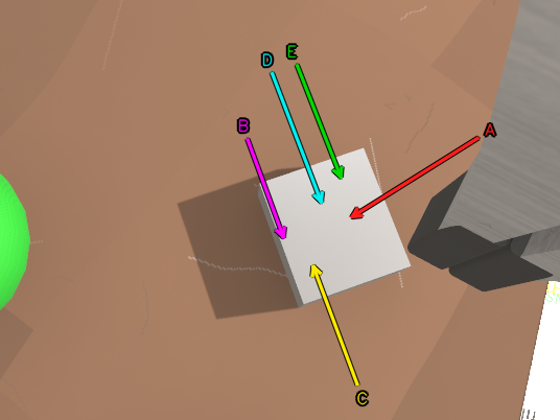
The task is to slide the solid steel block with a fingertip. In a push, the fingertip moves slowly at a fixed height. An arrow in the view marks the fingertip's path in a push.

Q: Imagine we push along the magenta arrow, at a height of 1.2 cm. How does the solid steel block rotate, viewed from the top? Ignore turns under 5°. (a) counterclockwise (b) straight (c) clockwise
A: a
